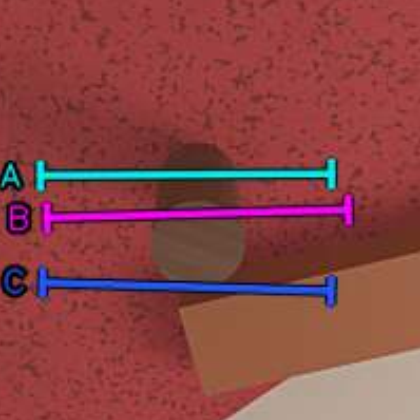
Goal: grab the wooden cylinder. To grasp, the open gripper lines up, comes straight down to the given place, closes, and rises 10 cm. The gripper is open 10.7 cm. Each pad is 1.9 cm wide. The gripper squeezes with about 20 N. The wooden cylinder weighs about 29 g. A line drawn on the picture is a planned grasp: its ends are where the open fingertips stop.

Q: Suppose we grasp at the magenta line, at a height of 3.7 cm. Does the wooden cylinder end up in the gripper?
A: Yes
